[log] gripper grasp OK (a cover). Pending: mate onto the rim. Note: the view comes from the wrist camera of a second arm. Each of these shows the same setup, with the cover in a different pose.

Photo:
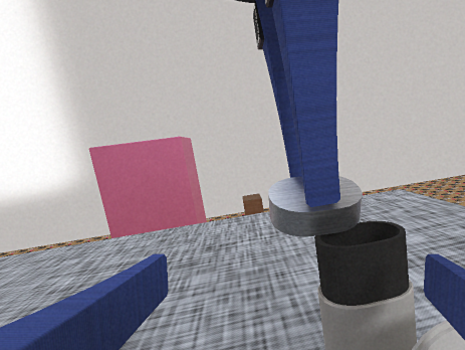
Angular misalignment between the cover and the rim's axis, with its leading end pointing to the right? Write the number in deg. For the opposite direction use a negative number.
-8.2
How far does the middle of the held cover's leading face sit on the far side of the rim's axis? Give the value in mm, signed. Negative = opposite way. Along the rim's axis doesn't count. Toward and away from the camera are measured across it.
15.6
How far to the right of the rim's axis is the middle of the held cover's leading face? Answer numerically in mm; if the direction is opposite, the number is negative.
-18.2
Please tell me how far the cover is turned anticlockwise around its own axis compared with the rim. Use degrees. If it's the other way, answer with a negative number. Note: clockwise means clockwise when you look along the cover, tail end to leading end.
0.0
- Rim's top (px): [358, 233]
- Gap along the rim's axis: 5.8 mm

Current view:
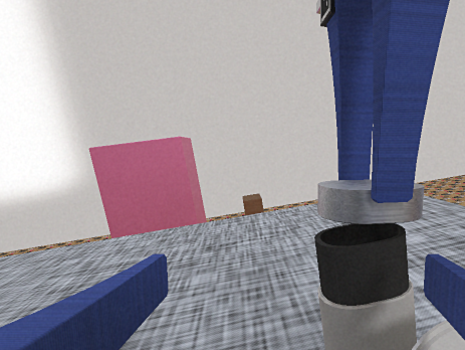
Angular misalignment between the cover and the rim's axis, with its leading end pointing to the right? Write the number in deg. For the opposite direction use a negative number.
-7.2
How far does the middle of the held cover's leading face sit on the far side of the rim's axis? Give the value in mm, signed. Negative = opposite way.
1.8
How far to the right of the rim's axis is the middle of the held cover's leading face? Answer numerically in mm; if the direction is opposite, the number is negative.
4.5
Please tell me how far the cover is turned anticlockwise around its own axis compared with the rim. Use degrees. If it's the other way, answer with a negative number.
0.0
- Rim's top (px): [358, 233]
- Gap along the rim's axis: 7.4 mm

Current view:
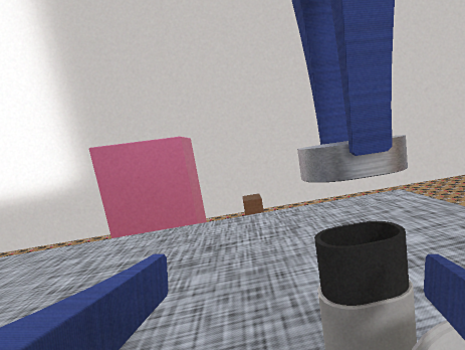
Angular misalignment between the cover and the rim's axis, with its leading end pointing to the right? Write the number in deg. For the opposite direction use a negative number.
0.0
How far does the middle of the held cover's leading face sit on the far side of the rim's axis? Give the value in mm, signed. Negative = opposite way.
0.0
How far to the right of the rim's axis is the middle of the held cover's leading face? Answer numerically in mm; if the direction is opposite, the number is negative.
0.0
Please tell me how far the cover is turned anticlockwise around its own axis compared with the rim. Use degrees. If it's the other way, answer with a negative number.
0.0
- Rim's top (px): [358, 233]
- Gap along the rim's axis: 25.0 mm

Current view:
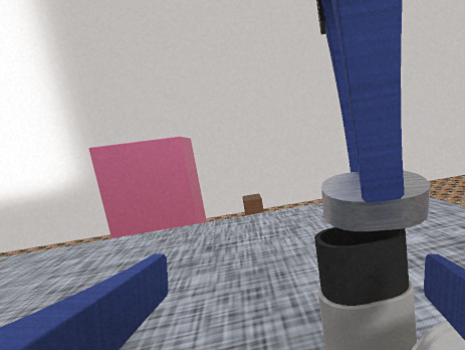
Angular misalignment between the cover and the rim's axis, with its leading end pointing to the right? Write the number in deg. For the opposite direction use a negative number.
-4.1
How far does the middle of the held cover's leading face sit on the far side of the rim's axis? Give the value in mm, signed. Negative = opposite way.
3.0
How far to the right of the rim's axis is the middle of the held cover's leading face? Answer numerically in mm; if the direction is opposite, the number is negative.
6.7
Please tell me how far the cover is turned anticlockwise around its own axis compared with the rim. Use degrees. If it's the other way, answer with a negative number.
-12.3
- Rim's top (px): [358, 233]
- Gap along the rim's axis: 7.9 mm

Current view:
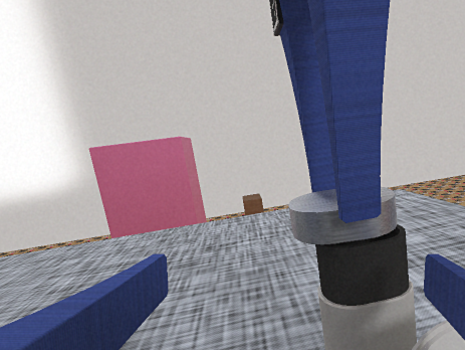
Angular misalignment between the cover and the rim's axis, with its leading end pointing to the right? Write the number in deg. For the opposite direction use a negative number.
0.3
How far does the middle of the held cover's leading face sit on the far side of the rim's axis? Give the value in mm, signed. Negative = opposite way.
-2.5
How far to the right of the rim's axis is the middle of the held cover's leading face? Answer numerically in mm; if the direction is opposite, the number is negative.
-6.0
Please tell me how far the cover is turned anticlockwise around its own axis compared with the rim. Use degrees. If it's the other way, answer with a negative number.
-10.1
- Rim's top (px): [358, 233]
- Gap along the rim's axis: 4.1 mm

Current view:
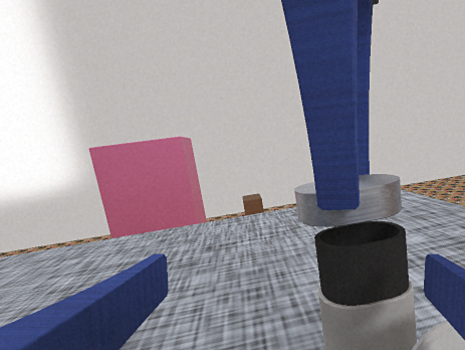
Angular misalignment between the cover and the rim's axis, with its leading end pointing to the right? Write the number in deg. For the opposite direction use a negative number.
0.0
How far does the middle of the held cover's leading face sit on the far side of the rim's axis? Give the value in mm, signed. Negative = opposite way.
-0.9
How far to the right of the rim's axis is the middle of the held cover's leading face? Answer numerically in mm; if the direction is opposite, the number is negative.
-3.2
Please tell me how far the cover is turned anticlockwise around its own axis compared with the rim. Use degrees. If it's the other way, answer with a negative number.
-0.7
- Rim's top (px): [358, 233]
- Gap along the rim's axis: 9.3 mm

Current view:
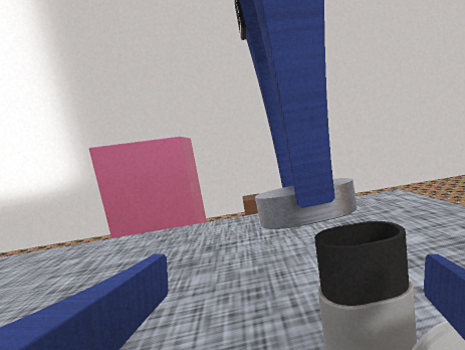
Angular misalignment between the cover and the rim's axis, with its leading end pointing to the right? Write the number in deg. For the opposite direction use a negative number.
3.0
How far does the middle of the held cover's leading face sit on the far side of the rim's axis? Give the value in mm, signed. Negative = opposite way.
4.2
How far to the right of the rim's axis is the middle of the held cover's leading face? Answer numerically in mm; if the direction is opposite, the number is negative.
-20.1
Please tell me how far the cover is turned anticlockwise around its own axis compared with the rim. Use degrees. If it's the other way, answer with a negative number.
-0.2
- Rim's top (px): [358, 233]
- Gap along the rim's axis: 8.6 mm

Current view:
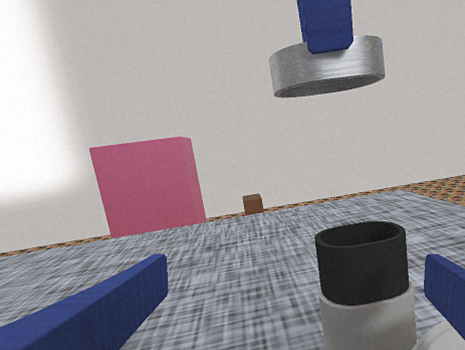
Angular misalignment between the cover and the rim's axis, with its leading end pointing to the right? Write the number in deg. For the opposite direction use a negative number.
0.9
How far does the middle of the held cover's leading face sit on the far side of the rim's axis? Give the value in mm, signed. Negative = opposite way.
-2.0
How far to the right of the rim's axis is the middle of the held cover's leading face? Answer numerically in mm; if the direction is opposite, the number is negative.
-6.0
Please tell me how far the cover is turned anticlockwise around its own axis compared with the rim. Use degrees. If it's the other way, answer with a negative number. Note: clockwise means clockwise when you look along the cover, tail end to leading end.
-0.6
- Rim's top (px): [358, 233]
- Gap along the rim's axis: 58.3 mm
